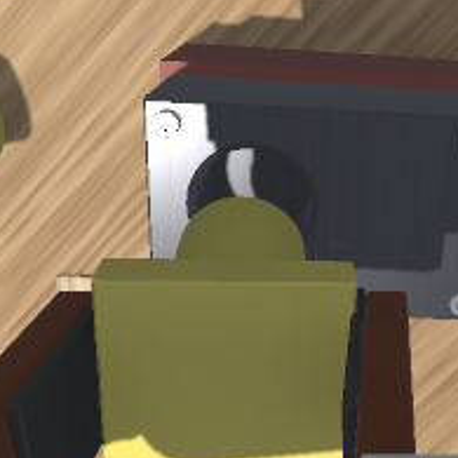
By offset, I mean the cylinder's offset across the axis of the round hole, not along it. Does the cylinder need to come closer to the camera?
Yes.
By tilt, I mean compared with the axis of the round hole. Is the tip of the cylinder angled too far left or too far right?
Too far left
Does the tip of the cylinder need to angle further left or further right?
Further right
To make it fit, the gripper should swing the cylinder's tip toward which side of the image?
Right
